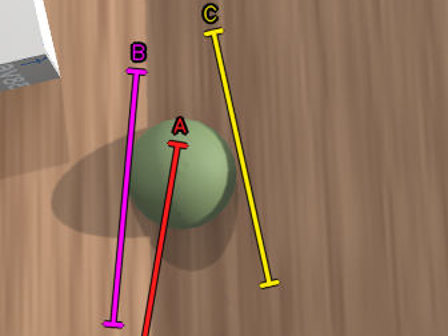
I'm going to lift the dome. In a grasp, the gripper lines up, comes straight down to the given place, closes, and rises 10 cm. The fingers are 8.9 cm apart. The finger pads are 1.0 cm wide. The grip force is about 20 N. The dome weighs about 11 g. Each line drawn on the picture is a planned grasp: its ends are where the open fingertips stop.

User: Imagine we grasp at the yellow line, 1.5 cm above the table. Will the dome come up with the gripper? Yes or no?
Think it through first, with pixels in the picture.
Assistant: Open fingertips: (213, 32) and (269, 283)
Way in: clear.
Between the pads: nothing. They close 0.1 cm to the side of it.
Answer: No
